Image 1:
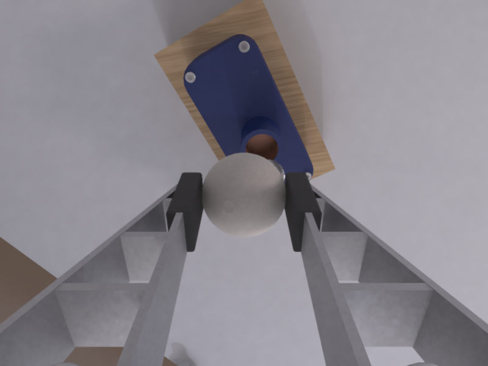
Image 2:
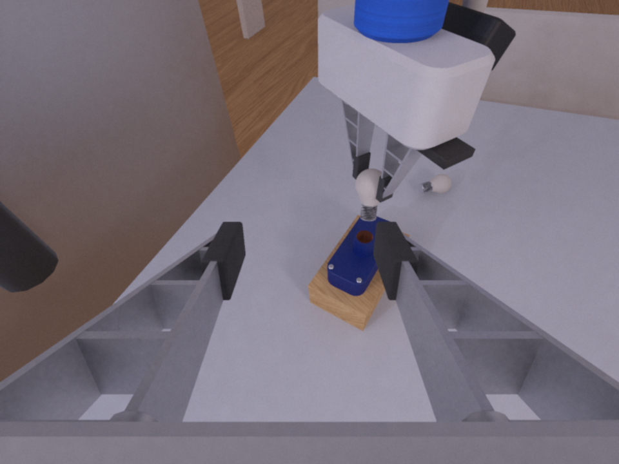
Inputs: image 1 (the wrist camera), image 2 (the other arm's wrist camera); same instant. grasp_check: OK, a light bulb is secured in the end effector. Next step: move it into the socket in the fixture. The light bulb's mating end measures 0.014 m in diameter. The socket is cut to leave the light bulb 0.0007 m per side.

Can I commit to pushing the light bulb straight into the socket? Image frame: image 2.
No. Tilt the light bulb's back end 24° closer to the camera, pivoting on its leading end. Move the light bulb 1 mm left and 1 mm farther from the camera. Then push it straight in.
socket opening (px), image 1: [261, 149]
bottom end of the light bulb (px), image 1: [268, 175]
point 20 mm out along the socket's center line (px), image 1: [264, 168]
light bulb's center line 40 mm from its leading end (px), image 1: [232, 203]
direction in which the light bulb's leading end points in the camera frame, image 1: [0.32, -0.22, 0.92]
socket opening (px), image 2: [364, 236]
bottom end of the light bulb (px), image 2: [368, 218]
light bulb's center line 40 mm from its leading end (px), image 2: [372, 172]
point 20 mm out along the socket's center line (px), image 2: [366, 222]
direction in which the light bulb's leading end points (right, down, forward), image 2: [-0.01, 0.89, 0.45]
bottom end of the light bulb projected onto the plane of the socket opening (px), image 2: [365, 237]
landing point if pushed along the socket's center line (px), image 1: [264, 149]
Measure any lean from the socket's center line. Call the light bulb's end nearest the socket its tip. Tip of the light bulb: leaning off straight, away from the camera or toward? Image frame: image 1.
Away
